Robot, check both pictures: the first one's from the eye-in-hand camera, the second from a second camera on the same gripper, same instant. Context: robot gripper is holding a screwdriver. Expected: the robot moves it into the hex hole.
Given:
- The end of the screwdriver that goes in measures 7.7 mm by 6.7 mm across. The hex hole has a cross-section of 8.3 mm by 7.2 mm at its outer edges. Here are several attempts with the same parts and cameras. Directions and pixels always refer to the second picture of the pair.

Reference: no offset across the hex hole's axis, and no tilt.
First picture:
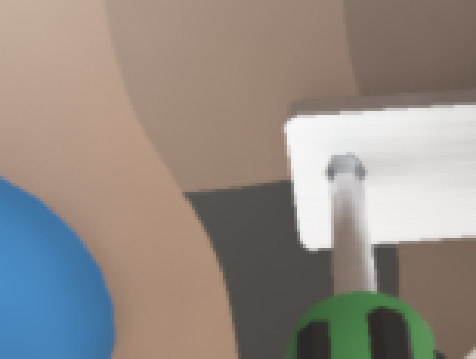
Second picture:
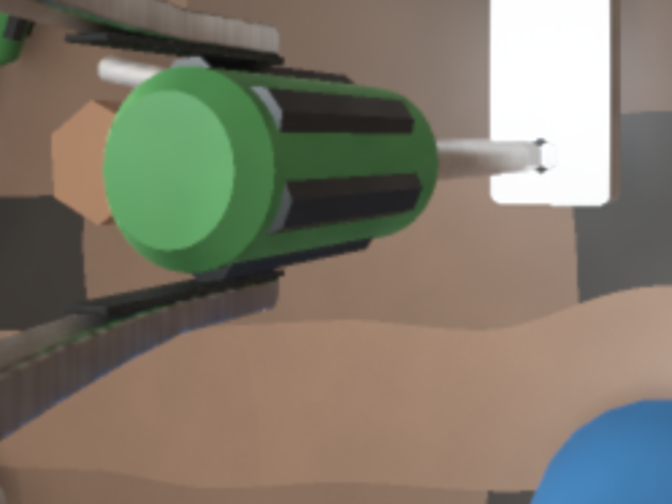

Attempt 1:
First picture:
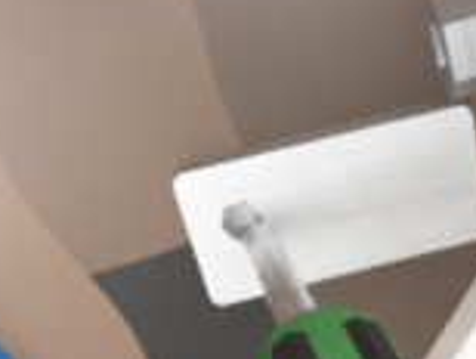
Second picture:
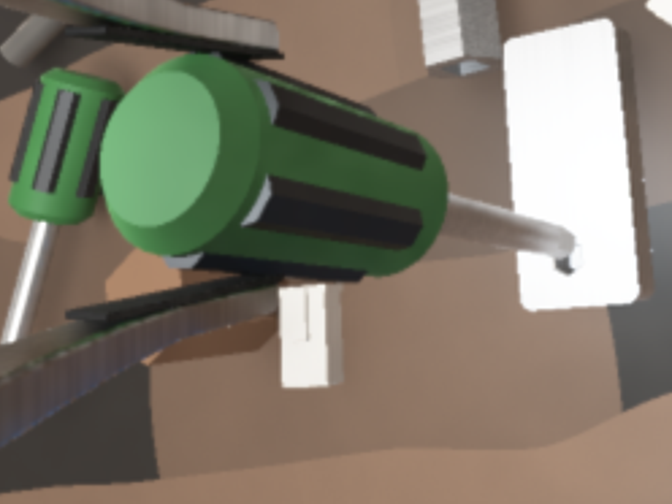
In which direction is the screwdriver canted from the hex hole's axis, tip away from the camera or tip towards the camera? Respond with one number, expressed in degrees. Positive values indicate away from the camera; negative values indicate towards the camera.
2

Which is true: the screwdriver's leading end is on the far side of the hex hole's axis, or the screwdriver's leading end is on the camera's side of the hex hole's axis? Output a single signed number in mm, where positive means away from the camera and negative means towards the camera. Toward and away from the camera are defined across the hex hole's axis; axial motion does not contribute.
-2.3

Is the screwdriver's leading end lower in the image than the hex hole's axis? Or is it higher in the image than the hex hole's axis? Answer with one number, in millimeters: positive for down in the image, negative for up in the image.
-3.3
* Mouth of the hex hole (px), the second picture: (566, 257)

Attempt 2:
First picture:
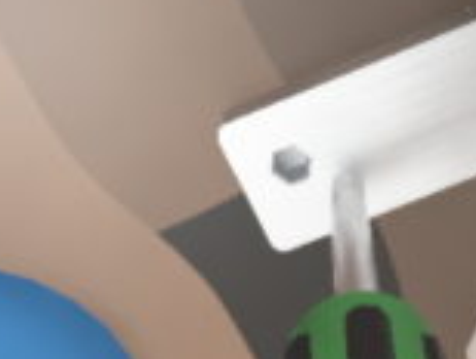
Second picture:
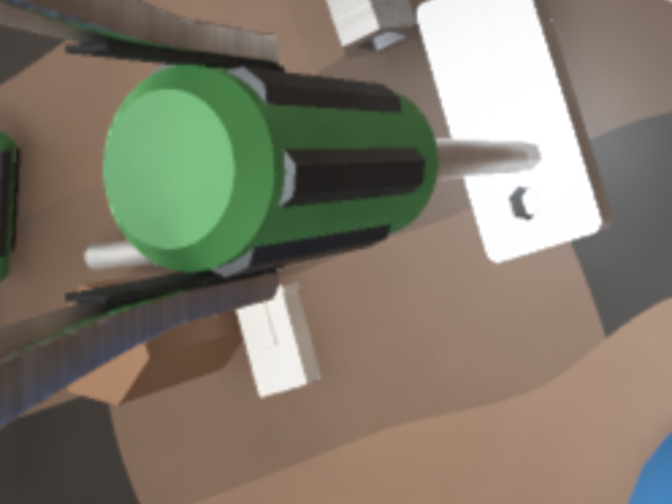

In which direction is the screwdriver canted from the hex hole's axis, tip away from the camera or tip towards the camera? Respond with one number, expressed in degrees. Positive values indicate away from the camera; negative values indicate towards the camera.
1

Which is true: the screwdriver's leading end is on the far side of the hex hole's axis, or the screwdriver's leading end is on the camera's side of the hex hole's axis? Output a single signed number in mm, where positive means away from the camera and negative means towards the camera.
-4.8

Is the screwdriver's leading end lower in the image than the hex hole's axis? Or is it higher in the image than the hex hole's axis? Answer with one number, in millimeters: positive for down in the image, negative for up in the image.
-11.1
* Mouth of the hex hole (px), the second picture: (523, 203)
